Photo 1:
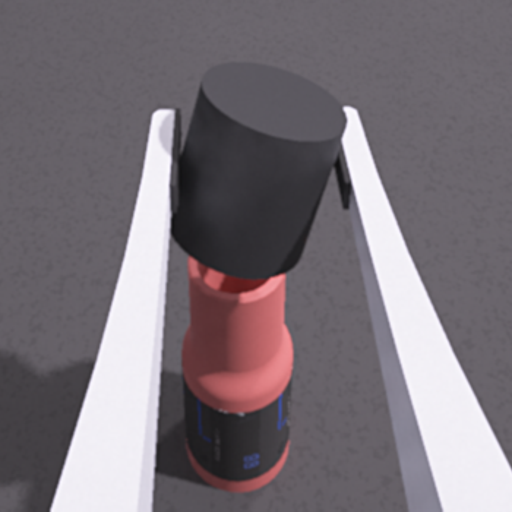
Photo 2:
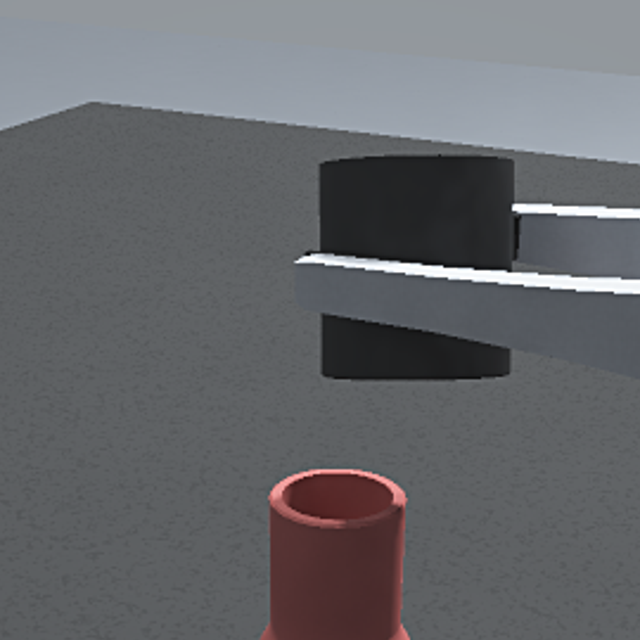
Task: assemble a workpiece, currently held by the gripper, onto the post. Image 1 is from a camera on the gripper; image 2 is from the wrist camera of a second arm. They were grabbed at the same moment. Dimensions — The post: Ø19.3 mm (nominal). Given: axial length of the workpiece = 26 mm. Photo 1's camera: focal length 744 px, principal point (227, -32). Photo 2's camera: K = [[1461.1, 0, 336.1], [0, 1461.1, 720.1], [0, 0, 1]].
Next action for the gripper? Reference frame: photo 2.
Tilt the workpiece's back end 2 degrees to the right and 17 degrees nearer to the camera, pivoting on its leading end. Move the workpiece 10.1 mm to the left and 4.2 mm further from the camera. Then guide it straight on.
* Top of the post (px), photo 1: (236, 260)
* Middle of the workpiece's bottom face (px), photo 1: (234, 229)
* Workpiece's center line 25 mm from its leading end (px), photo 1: (273, 103)
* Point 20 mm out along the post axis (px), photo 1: (236, 182)
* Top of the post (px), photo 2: (337, 495)
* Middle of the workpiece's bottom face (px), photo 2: (415, 375)
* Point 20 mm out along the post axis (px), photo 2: (340, 357)
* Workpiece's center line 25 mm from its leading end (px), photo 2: (416, 172)
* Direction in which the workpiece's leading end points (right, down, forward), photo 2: [0.01, 0.96, 0.28]
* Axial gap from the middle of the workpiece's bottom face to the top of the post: 19.4 mm
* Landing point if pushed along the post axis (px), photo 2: (409, 510)
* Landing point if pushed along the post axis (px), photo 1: (234, 307)
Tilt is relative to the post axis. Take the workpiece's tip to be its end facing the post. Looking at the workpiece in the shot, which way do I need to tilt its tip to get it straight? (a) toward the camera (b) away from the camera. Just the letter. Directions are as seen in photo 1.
b
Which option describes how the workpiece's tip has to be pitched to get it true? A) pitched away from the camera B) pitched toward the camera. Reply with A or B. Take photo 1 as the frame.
A
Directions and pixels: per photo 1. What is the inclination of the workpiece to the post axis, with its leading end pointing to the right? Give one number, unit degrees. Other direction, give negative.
-15
